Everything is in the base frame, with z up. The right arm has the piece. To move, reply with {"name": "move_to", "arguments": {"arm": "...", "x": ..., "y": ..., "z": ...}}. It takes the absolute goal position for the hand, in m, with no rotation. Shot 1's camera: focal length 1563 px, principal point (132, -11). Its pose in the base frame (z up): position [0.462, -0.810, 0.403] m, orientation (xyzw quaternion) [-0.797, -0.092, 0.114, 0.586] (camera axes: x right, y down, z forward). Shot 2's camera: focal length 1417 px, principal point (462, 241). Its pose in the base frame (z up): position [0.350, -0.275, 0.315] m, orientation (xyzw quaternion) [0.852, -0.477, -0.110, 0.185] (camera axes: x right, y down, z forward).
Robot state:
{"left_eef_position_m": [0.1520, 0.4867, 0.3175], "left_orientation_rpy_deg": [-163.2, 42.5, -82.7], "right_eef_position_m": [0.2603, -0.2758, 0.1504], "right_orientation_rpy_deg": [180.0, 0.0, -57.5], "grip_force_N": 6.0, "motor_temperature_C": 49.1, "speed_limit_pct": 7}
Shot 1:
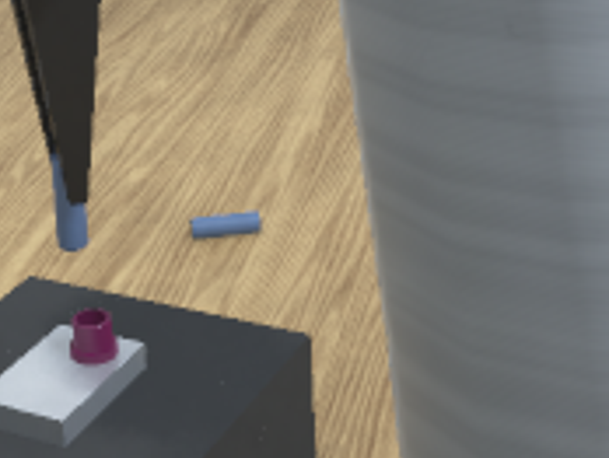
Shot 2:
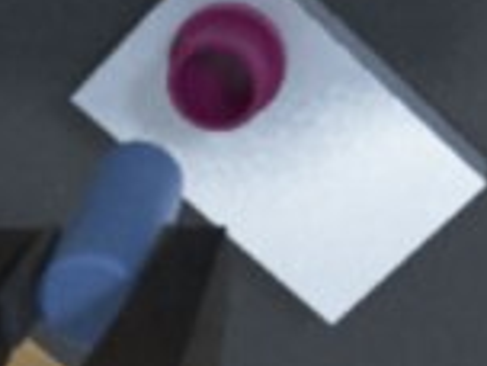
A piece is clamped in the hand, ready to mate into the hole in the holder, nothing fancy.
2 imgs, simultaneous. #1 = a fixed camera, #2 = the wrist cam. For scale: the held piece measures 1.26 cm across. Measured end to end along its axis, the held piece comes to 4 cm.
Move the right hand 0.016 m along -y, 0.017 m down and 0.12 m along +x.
{"name": "move_to", "arguments": {"arm": "right", "x": 0.3803, "y": -0.2918, "z": 0.1334}}
